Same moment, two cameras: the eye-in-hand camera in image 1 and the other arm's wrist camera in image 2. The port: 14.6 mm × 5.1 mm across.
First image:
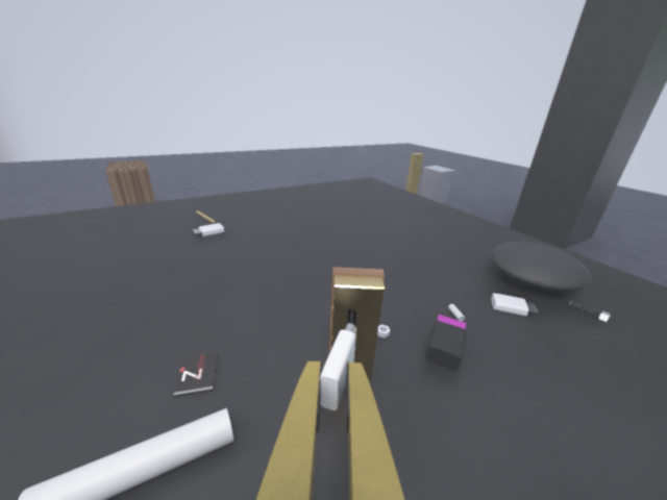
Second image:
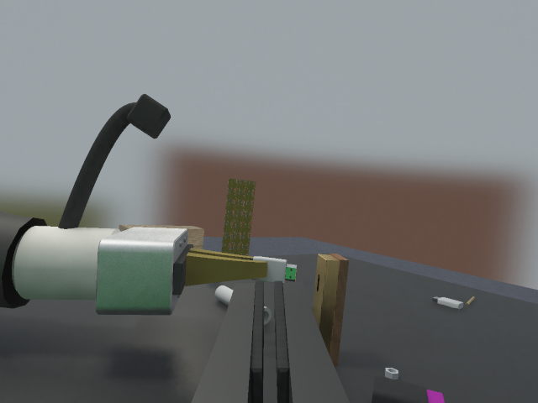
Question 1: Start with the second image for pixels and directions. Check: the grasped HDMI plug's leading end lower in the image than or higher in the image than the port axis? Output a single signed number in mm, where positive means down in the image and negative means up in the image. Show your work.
Tip at (296, 273), port at (318, 283)
Gap along the axis ≈ 19.8 mm
Pushed straight in, it lands at (318, 275)
Its miss has a component of 7.9 px up in the image
Scale that way ≈ 1.19 px/mm
Offset = 7.9 / 1.19 = 6.6 mm
=> -6.6
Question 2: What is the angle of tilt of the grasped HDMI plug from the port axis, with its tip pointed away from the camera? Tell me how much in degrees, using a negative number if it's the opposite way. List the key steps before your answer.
If it were straight, the grasped HDMI plug would be seen about 78° from end-on
It's seen about 94° from end-on
Its tail end leans 94 - 78 = 16° away from the camera, so its tip points towards the camera
=> -16
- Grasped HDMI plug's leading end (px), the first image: (351, 334)
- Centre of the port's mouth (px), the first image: (351, 319)
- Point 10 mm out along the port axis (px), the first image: (352, 330)
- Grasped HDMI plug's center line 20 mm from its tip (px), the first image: (340, 362)
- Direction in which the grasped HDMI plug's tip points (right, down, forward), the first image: [0.31, -0.43, 0.85]
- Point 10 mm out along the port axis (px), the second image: (306, 282)
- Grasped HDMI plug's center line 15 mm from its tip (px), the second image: (278, 271)
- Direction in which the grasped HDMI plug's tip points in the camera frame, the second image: [0.98, 0.10, -0.16]
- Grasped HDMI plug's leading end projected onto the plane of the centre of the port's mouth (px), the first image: (350, 310)
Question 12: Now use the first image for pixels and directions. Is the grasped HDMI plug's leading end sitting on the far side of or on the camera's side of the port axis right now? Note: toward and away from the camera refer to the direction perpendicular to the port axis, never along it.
Camera's side
